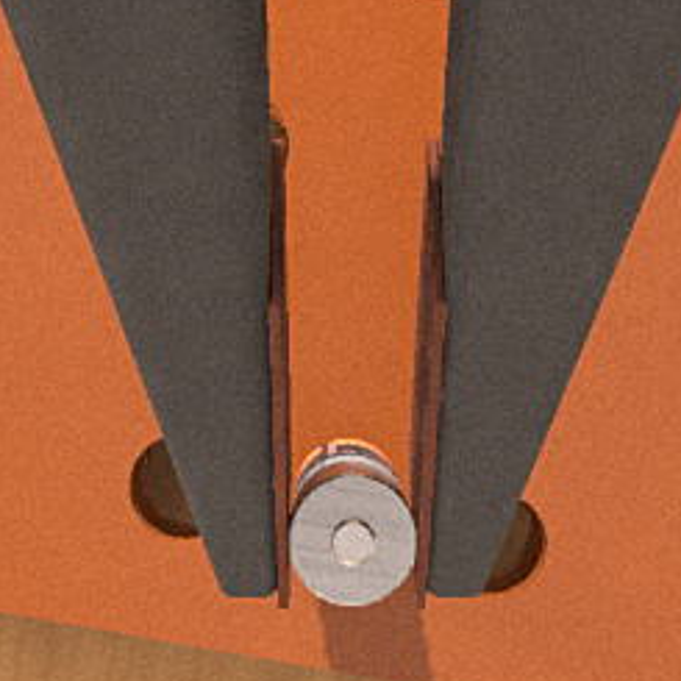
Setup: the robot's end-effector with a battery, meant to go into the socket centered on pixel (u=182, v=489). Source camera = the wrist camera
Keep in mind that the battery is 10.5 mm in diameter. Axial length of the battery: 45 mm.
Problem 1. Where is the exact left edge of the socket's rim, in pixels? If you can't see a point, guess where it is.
(129, 489)
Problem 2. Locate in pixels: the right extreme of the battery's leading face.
(395, 491)
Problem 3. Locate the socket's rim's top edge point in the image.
(180, 434)
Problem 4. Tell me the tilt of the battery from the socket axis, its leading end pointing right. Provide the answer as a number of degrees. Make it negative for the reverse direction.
0
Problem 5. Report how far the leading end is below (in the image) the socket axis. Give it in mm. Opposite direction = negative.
-0.1
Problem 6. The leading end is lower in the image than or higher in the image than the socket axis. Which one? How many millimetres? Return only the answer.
higher, 0.1 mm
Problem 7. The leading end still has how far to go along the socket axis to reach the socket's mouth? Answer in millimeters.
Unclear when looking along the axis: roughly 0 to 9 mm. A side view would help.
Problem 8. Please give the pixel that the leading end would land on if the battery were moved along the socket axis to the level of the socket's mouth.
(346, 488)
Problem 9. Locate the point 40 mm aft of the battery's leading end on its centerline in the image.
(352, 535)
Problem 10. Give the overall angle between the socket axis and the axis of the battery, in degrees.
0°
